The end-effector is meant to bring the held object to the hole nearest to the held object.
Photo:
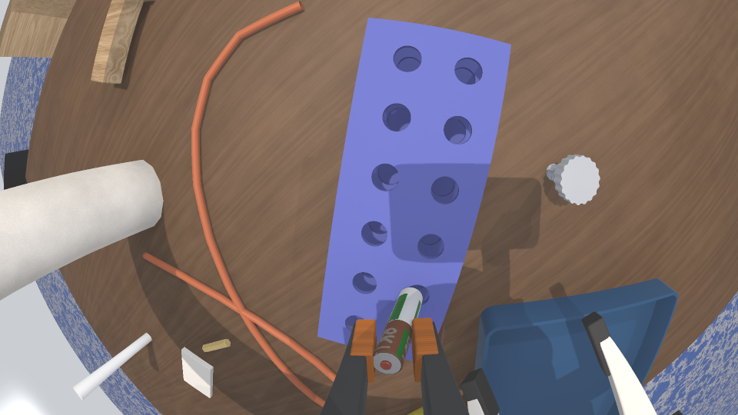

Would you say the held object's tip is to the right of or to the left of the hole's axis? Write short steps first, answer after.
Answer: Tip at (411, 297), hole at (416, 295)
Gap along the axis ≈ 1.8 mm
Pushed straight in, it lands at (411, 295)
Its miss has a component of 5.7 px to the left
Scale that way ≈ 2.22 px/mm
Offset = 5.7 / 2.22 = 2.6 mm
Answer: left

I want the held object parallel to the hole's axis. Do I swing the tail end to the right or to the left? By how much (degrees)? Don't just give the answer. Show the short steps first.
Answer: Tip at (411, 297)
30 mm back along its center line: (396, 338)
If it were straight, that would be at (406, 339)
The difference has a component of 9.9 px to the left
At about 2.81 px/mm, that's 9.9 / 2.81 = 3.5 mm
Its tail end leans asin(3.5 / 30) = 7° that way, so its tip points to the right
Answer: right, 7 degrees

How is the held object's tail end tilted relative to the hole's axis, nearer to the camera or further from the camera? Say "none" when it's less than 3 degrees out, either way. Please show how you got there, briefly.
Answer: If it were straight, the held object would be seen about 31° from end-on
It's seen about 32° from end-on
Its tail end leans 32 - 31 = 1° further from the camera, so its tip points nearer to the camera
Answer: none
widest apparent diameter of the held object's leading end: 23 px
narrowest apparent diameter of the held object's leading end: 19 px
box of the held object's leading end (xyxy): [399, 287, 422, 306]
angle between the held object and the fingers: 13 degrees
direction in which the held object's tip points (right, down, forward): [0.30, -0.23, 0.93]
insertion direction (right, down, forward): [0.19, -0.23, 0.95]
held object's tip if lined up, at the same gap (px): (416, 297)
